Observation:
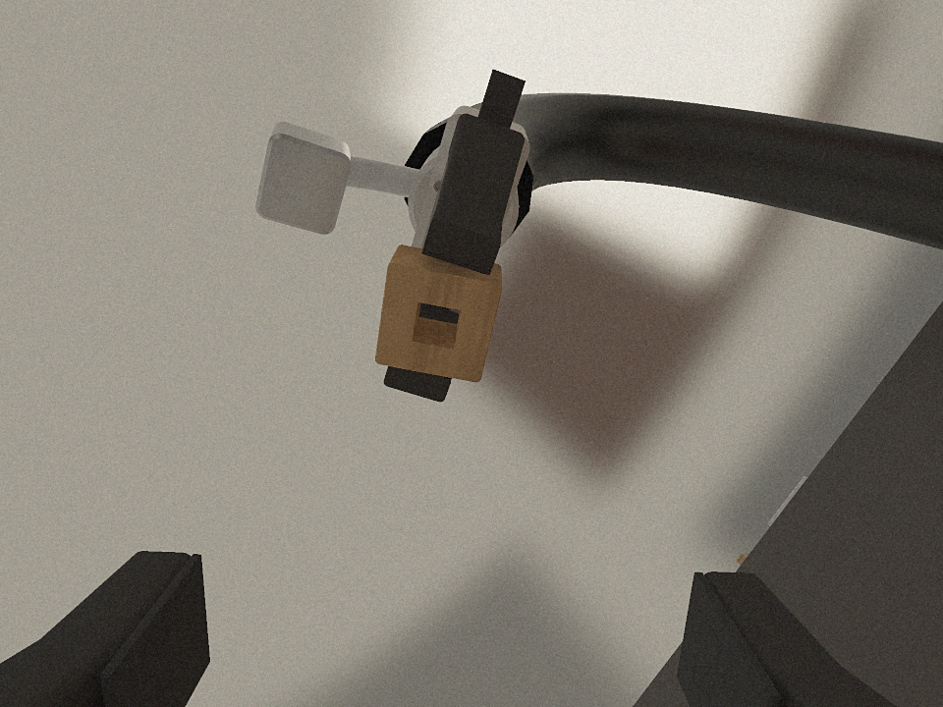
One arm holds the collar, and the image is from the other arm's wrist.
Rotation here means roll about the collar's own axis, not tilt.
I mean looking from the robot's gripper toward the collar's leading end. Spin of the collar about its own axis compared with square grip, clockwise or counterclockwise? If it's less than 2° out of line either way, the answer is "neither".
clockwise
